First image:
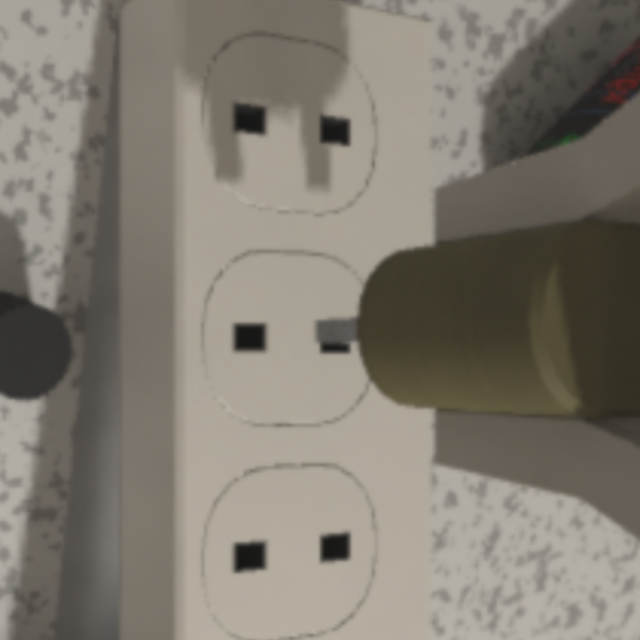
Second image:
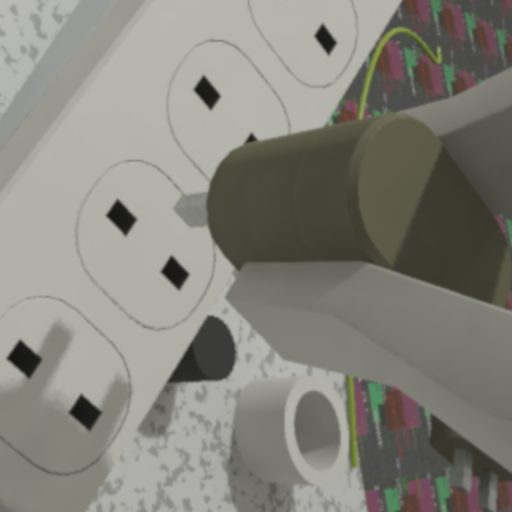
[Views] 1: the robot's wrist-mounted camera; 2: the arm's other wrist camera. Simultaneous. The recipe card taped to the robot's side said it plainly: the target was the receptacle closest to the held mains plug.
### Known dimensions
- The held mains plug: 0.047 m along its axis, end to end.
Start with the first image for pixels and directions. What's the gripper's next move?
It's lined up and straight, so guide it straight in.
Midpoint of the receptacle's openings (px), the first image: [293, 338]
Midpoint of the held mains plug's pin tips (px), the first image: [375, 332]
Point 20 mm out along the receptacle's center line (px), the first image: [367, 335]
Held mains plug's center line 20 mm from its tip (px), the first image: [472, 328]
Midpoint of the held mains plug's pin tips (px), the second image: [213, 244]
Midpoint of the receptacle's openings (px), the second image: [149, 245]
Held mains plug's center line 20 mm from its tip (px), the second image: [291, 240]
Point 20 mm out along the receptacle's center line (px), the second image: [208, 242]
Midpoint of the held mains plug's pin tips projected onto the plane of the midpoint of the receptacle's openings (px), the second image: [148, 247]
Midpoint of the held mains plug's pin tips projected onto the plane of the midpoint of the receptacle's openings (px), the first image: [293, 336]
